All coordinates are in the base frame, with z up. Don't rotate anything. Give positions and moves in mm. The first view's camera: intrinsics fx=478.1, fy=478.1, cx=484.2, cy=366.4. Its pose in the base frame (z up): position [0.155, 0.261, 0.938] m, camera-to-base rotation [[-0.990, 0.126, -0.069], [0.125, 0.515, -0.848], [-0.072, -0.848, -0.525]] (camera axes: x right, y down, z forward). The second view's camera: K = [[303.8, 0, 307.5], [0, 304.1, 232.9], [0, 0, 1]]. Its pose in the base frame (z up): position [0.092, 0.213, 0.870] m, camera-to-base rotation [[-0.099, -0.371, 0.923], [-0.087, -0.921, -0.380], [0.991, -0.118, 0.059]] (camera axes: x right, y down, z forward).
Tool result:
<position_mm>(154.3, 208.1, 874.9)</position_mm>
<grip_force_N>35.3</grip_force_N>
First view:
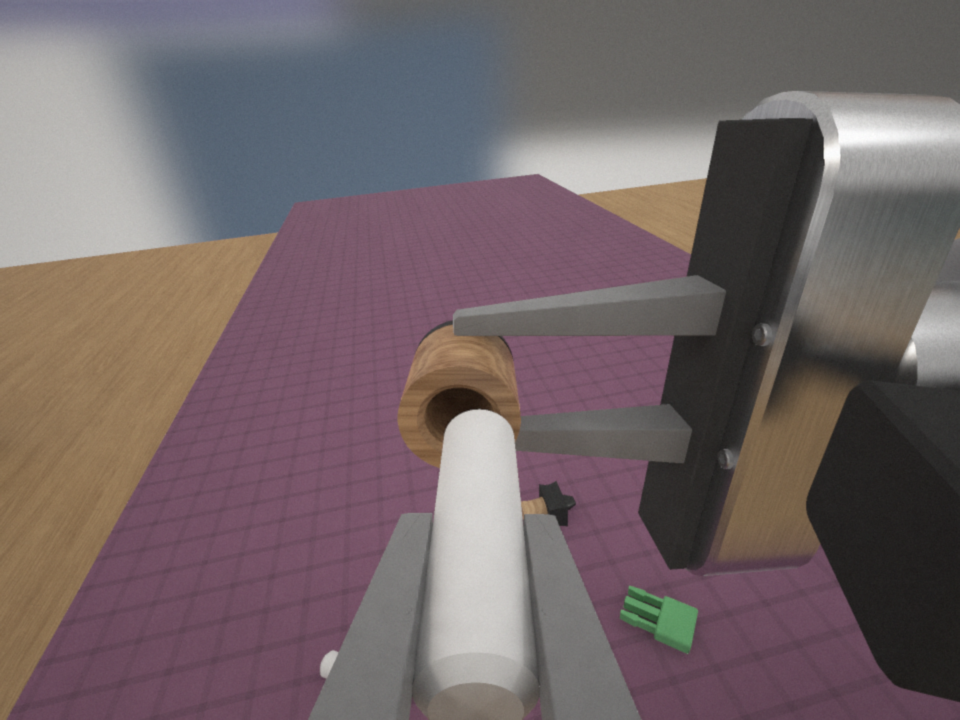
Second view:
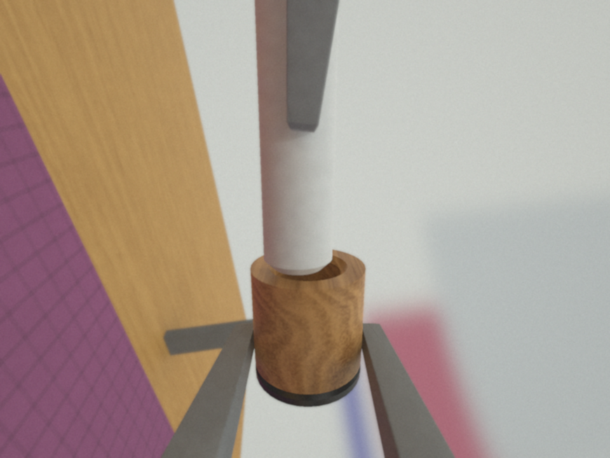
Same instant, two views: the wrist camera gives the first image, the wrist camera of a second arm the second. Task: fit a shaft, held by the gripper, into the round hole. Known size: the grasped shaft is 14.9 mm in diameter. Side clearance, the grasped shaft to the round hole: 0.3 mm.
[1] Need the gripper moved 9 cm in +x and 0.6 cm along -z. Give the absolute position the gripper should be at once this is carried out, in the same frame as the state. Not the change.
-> (244.3, 208.1, 868.9)
